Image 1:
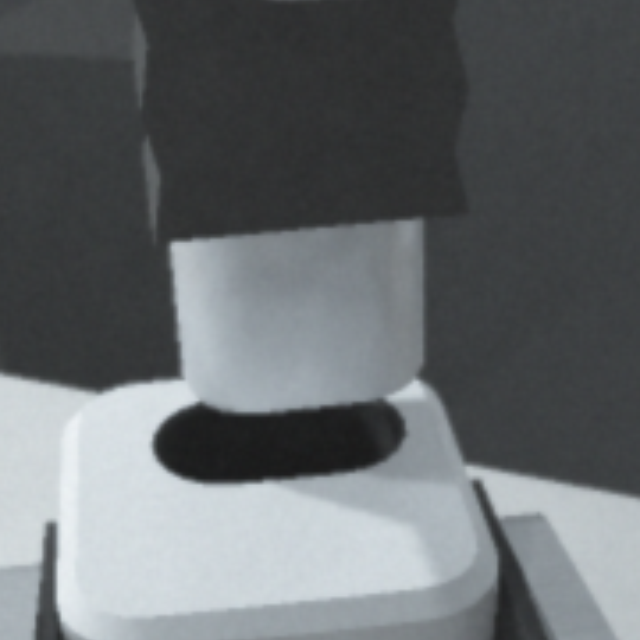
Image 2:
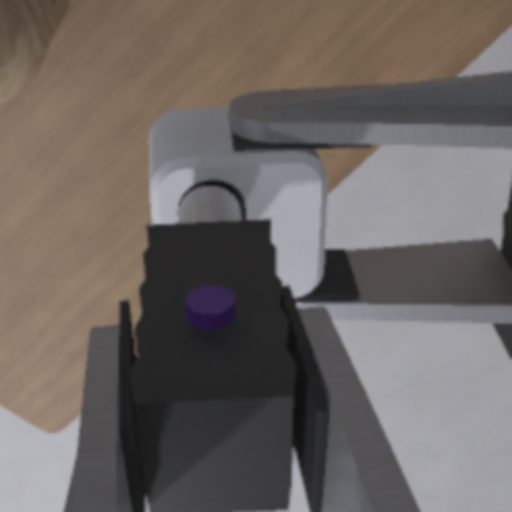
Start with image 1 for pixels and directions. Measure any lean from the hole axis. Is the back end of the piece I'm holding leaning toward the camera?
No.

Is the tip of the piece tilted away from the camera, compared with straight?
No

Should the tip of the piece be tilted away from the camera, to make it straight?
Yes

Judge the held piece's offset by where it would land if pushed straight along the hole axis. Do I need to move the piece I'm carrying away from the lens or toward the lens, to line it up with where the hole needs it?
I need to move it toward the lens.

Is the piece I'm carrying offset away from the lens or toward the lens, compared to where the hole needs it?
It's offset away from the lens.

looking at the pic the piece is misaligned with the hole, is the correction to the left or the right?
to the left
